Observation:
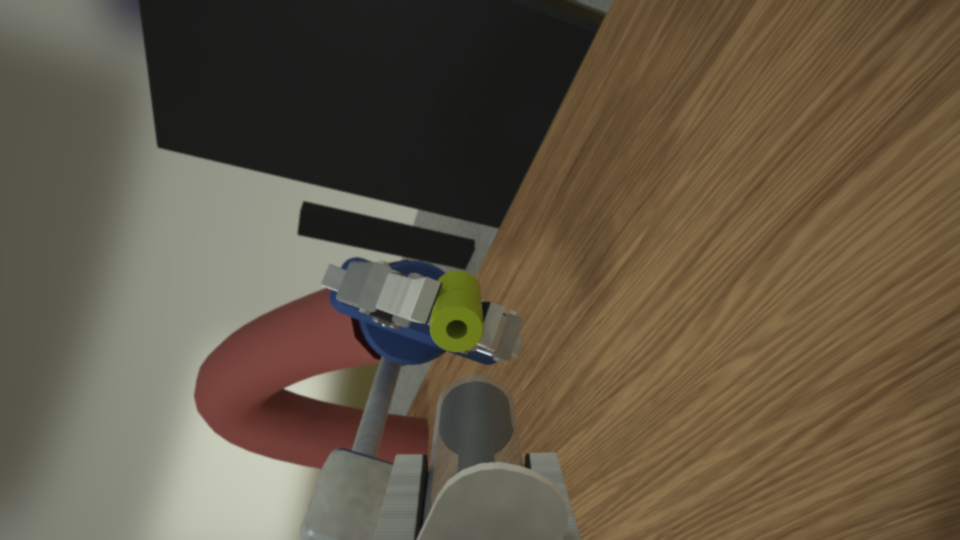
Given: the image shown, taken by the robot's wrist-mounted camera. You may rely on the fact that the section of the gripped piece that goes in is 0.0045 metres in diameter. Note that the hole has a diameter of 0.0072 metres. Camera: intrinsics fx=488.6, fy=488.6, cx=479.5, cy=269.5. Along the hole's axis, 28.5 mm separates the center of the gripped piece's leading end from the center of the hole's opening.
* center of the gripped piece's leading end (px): (475, 378)
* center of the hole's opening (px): (456, 329)
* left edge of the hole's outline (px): (445, 329)
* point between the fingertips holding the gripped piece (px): (476, 478)
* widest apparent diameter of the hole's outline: 22 px
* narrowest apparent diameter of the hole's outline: 19 px
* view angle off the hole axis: 29°
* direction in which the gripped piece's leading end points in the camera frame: [-0.01, -0.31, 0.95]
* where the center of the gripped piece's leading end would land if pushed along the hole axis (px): (473, 328)
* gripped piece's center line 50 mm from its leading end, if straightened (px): (482, 538)
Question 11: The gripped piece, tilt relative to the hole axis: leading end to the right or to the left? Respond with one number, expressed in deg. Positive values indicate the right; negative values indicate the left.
1
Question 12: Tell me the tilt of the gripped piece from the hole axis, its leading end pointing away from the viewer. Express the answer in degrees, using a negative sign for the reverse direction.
5
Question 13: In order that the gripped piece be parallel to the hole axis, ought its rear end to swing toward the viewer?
no
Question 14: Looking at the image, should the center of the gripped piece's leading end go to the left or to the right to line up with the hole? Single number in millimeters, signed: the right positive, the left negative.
-6
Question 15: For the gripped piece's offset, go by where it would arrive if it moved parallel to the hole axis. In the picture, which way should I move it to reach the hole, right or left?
left
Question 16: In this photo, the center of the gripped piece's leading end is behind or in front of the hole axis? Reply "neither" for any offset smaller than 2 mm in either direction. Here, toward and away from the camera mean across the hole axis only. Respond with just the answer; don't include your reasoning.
neither
